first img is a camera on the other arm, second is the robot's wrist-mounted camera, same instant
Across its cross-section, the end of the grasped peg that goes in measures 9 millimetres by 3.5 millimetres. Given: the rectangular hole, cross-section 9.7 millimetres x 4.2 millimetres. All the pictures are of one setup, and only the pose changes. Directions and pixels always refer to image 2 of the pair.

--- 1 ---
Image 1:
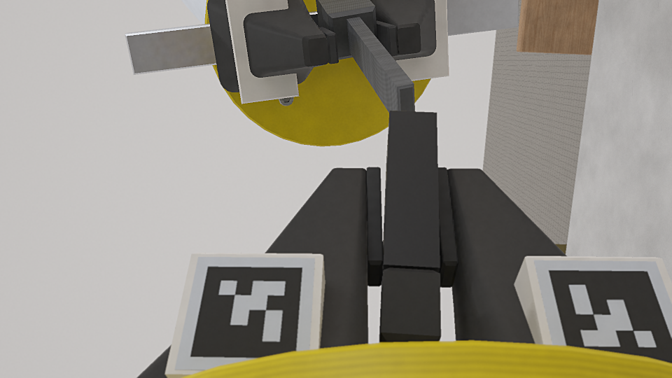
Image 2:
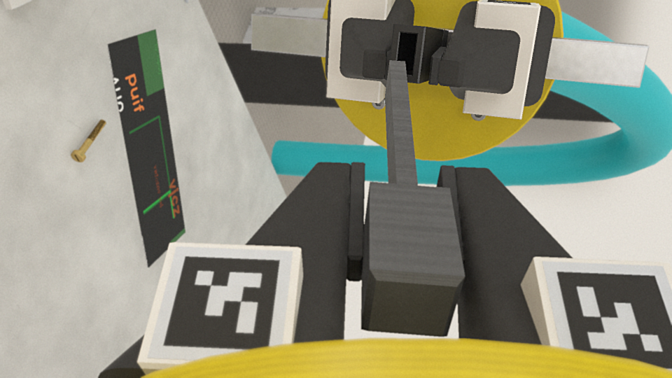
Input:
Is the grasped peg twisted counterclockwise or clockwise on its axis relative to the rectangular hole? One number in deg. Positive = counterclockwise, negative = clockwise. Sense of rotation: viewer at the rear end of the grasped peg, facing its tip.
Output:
-3.2
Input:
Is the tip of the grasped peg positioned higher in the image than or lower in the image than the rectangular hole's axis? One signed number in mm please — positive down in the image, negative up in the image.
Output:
+5.2
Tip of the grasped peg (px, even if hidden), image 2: x=394, y=78
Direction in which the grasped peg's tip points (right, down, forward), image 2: [0.05, -0.62, 0.78]
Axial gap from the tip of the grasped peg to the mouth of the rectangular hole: 11.2 mm

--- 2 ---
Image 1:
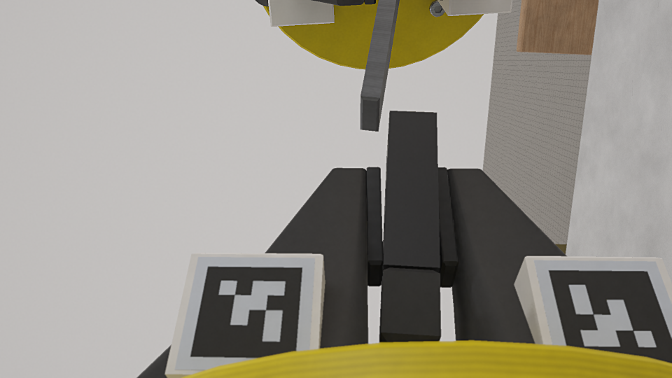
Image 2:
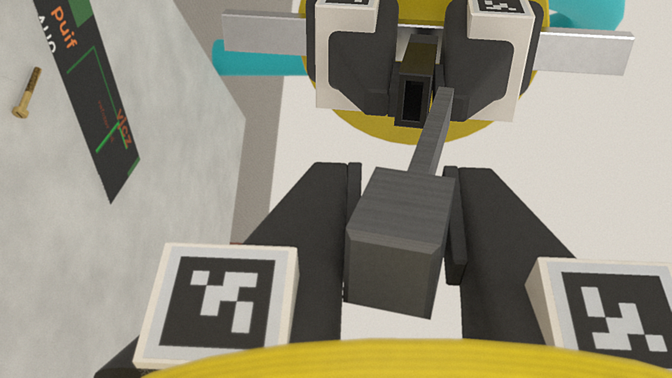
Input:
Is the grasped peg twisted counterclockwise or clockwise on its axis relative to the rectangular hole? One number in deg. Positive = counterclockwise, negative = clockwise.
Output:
0.0
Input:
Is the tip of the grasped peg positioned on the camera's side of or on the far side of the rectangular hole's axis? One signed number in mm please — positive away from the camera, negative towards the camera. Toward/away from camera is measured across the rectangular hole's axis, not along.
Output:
-1.3
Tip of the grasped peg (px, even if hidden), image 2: x=444, y=105
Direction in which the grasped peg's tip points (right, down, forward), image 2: [0.27, -0.47, 0.84]
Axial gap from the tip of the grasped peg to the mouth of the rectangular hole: 3.2 mm

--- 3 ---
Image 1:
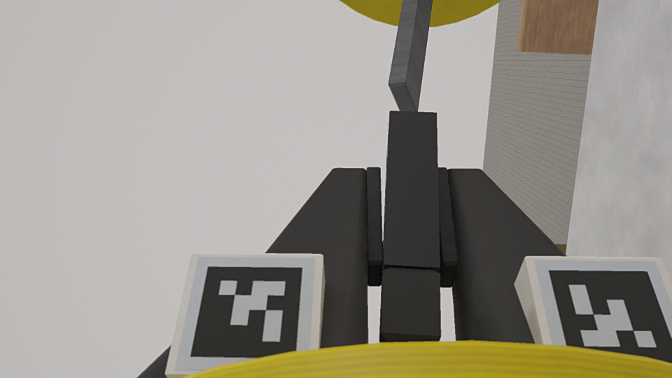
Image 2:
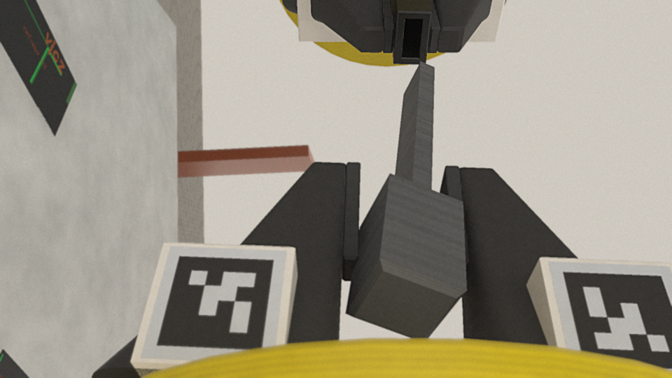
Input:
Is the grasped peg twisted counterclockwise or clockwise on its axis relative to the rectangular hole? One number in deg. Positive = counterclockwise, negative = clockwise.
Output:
-19.9
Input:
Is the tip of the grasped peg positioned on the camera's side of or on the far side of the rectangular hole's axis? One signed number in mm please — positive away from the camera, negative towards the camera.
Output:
+4.5
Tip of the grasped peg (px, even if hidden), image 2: x=418, y=80
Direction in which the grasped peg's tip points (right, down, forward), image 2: [0.14, -0.61, 0.78]
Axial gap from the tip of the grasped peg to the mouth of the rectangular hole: 12.0 mm

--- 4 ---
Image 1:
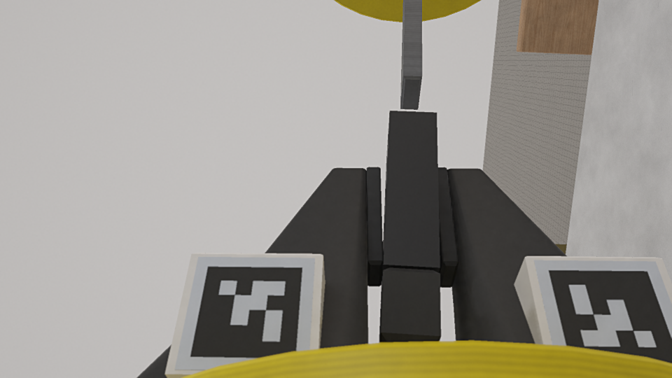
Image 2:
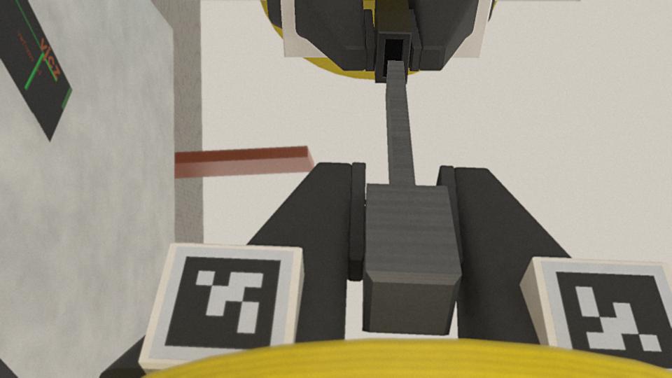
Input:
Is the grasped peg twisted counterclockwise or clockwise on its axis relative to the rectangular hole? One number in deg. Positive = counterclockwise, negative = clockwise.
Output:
0.0
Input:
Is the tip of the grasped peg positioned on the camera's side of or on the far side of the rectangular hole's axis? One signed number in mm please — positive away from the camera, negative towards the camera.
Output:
0.0
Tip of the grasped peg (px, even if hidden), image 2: x=394, y=78
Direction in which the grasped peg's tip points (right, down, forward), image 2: [0.05, -0.62, 0.78]
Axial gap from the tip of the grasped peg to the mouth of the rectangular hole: 9.6 mm

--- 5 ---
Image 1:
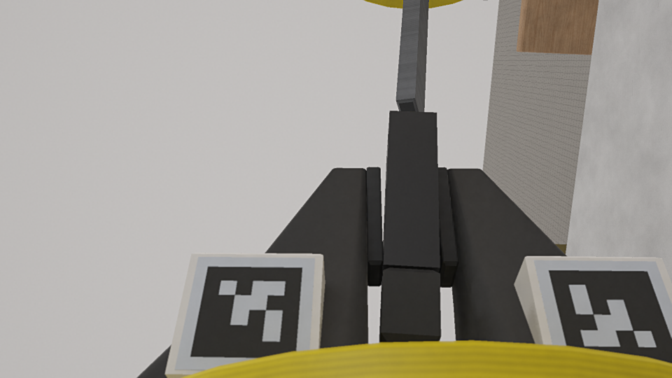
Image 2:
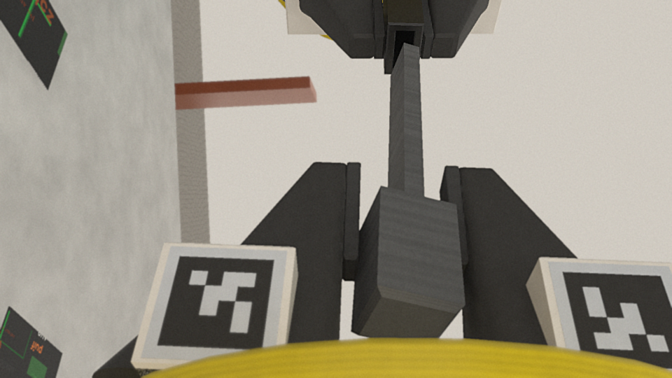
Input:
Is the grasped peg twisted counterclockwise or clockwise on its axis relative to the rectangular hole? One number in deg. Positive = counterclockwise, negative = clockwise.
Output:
-14.9
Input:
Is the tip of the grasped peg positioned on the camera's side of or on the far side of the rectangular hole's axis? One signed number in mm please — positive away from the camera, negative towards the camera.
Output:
0.0
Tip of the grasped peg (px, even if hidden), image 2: x=404, y=60
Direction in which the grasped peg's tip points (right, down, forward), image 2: [0.08, -0.71, 0.70]
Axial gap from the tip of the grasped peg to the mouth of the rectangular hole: 4.1 mm
